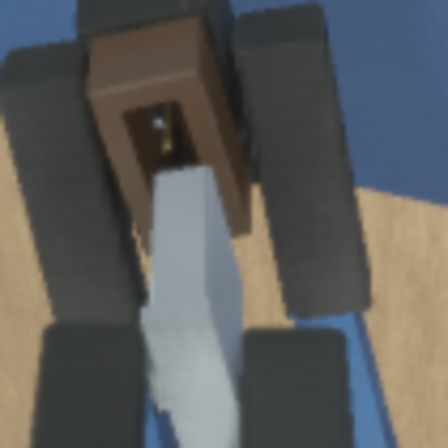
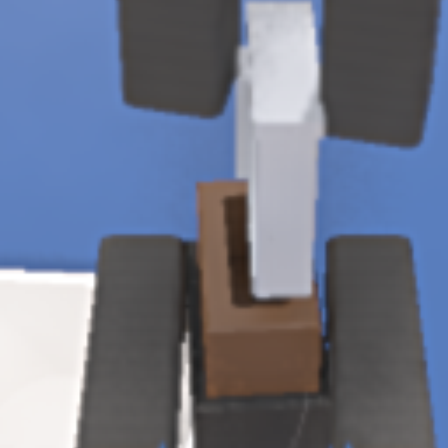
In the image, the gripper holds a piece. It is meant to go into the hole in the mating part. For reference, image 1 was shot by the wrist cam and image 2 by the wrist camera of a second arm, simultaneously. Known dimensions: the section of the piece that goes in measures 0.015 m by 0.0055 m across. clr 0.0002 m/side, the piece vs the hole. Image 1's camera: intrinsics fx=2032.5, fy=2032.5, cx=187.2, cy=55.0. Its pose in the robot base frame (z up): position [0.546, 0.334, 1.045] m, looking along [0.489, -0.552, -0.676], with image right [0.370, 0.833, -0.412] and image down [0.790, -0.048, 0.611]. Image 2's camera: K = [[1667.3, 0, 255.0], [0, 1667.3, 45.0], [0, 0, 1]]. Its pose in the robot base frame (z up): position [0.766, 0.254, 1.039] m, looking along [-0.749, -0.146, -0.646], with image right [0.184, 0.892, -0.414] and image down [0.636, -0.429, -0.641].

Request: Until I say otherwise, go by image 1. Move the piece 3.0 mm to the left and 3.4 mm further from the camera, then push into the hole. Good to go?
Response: No. That move goes the wrong way. Turn the piece 2 degrees anticlockwise, as seen from its back end. Shift the piece 3.0 mm to the left and 3.4 mm nearer to the camera. Then slide it straight in.
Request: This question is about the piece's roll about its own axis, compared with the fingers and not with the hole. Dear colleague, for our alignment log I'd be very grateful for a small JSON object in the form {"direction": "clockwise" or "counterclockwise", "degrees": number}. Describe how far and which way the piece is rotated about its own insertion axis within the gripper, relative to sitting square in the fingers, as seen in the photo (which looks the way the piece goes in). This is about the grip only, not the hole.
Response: {"direction": "counterclockwise", "degrees": 14}
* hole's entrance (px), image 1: (171, 167)
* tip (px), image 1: (199, 229)
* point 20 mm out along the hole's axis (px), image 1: (166, 295)
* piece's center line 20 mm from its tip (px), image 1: (197, 364)
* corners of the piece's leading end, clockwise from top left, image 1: (154, 173), (210, 163), (244, 284), (190, 293)
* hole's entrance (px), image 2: (256, 248)
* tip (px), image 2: (279, 240)
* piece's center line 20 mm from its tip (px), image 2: (282, 86)
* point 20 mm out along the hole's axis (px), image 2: (258, 102)
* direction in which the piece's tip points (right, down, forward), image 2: [-0.01, 0.77, 0.64]
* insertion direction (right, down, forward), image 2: [-0.01, 0.76, 0.65]
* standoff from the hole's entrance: 5.5 mm
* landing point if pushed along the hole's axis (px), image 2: (278, 278)
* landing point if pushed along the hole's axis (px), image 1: (200, 196)
